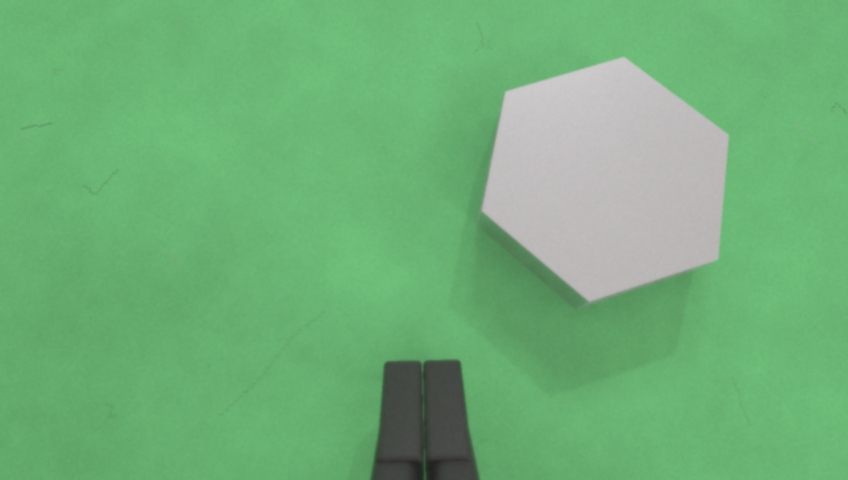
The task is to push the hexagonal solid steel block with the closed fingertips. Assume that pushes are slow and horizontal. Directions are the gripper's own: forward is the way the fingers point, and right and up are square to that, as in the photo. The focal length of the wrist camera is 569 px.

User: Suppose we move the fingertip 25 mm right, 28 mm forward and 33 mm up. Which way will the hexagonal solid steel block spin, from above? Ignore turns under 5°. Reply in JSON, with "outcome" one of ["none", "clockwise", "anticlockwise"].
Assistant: {"outcome": "clockwise"}
